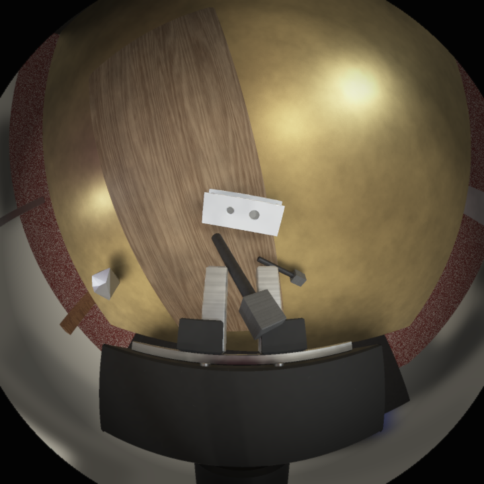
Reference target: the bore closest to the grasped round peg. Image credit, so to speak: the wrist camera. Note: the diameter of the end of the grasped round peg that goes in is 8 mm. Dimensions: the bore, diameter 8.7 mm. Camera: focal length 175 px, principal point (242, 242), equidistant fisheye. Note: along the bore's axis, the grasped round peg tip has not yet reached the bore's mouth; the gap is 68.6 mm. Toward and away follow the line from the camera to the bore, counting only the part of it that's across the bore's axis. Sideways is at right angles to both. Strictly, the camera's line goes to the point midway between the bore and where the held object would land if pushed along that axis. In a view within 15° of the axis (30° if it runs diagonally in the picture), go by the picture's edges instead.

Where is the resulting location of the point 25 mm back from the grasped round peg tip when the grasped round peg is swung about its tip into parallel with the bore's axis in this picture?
(207, 253)
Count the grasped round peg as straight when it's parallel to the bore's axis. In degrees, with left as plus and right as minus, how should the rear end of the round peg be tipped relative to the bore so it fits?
+34°
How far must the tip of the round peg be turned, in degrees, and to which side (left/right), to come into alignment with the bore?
34 degrees, right
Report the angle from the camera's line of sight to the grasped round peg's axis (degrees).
42
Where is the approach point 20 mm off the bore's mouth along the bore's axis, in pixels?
(227, 216)
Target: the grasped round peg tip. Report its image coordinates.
(215, 236)
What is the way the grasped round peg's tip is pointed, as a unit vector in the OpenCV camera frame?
[-0.43, -0.61, 0.66]
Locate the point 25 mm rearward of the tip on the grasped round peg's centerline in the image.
(228, 258)
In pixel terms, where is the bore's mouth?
(230, 210)
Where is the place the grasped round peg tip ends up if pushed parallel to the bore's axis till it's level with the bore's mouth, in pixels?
(229, 210)
